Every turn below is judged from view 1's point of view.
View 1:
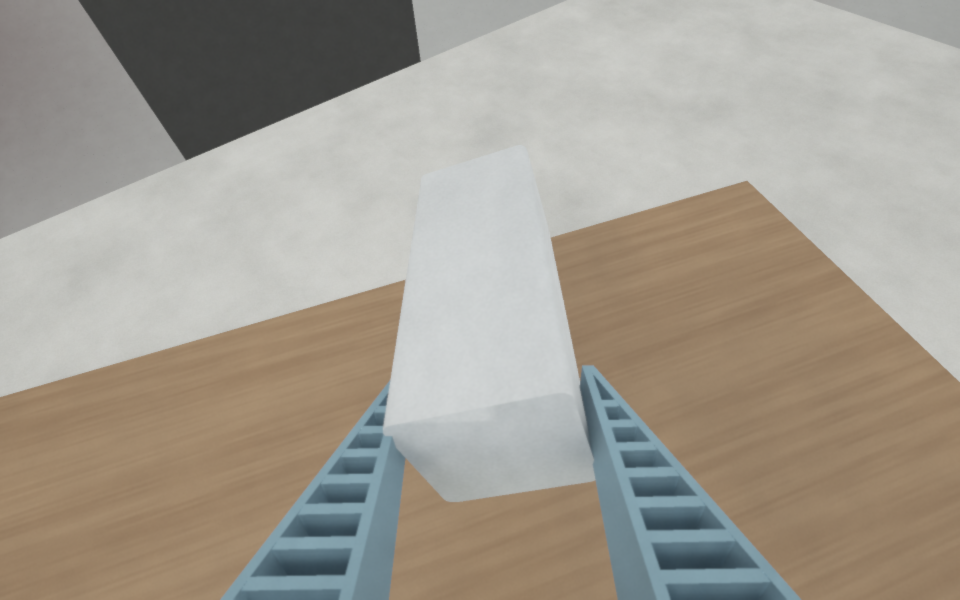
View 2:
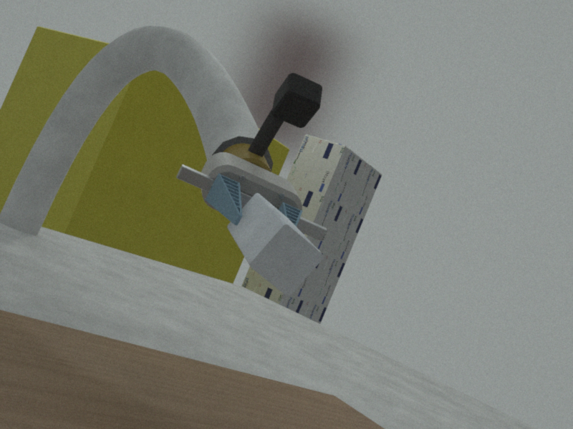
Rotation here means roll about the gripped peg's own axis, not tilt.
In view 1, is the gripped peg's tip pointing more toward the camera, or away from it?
Away

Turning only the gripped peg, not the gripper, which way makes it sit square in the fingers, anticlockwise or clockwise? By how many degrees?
Clockwise, 15.8°
